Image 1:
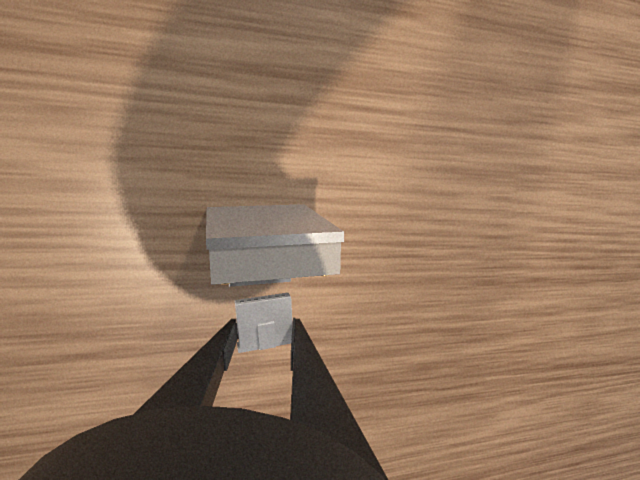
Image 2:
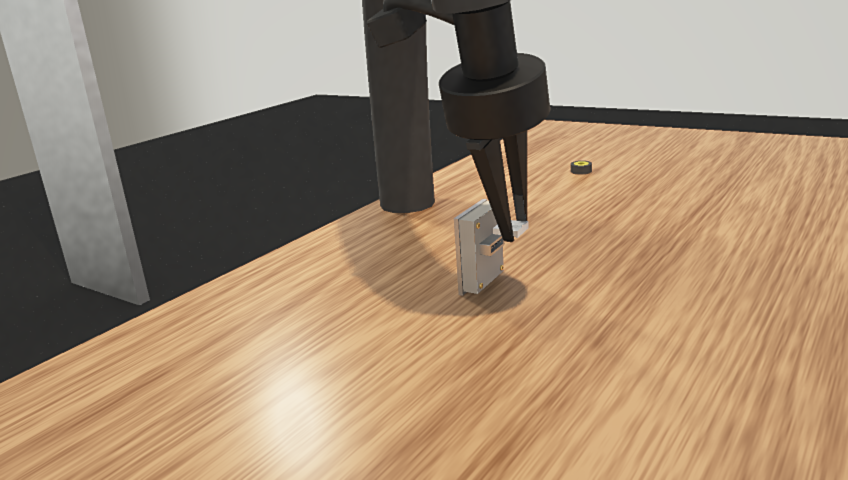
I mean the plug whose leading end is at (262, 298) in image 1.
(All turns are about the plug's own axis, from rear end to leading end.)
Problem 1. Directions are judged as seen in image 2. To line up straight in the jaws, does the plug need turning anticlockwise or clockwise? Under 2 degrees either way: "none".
Anticlockwise

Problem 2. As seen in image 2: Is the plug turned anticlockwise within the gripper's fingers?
No
